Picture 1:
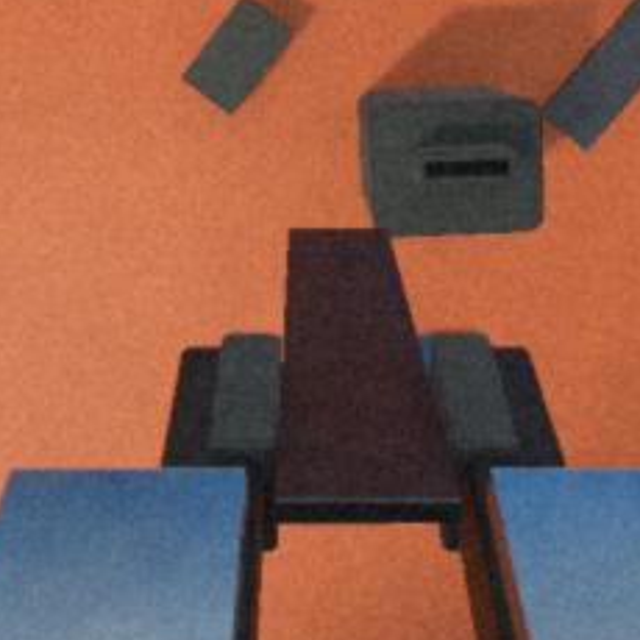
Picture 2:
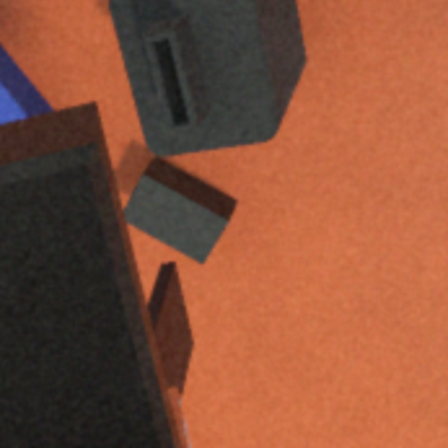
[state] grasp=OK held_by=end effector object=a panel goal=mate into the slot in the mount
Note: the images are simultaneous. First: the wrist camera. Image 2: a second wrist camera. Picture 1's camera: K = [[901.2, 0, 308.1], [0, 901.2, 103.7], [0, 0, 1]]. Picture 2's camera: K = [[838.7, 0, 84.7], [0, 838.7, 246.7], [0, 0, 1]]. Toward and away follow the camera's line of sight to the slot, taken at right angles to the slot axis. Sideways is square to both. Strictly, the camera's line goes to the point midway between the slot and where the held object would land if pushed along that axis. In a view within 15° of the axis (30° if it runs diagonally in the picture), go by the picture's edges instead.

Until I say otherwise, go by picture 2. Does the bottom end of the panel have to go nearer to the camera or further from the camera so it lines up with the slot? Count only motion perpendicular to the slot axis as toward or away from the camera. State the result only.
Nearer

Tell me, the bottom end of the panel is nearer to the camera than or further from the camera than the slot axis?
Further

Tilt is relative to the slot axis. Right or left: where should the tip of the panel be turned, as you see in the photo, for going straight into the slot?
right

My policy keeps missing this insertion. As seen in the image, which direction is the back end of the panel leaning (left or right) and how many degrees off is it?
Right, 5 degrees

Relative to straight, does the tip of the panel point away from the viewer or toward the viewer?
away

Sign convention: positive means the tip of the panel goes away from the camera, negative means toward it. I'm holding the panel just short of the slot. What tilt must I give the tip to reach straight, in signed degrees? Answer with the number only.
-4

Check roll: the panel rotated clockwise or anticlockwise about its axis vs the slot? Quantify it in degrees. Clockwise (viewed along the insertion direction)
2 degrees clockwise
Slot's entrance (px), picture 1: (468, 168)
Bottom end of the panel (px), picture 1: (337, 234)
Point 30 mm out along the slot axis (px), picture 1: (501, 197)
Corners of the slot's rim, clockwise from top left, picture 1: (426, 162), (509, 159), (509, 174), (426, 177)
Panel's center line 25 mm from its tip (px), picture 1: (345, 300)
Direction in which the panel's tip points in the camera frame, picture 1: [-0.01, -0.19, 0.98]
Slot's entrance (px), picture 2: (170, 83)
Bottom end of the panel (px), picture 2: (178, 303)
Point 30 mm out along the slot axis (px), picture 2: (120, 145)
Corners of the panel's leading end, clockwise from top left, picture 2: (161, 262), (175, 260), (194, 342), (180, 343)
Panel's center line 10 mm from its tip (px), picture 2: (168, 337)
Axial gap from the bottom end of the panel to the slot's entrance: 34.2 mm
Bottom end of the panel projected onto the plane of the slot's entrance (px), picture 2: (222, 209)
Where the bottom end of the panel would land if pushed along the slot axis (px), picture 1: (332, 194)

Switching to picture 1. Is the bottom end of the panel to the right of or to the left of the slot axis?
Left

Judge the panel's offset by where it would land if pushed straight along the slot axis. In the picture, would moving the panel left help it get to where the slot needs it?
No
